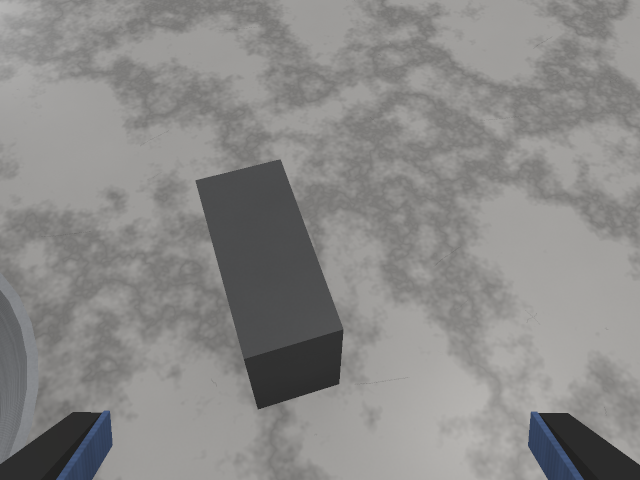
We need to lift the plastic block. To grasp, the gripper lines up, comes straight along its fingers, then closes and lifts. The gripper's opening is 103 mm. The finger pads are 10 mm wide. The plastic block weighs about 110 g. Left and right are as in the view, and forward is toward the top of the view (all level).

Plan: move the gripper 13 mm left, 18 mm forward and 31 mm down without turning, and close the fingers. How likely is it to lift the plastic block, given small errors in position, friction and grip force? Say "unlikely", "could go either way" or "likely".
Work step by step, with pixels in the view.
Open fingertips: (109, 397) and (447, 398)
Their height above the table: 47 mm
Way in: clear.
Between the pads: nothing. They close 11 mm short of it.
Answer: unlikely
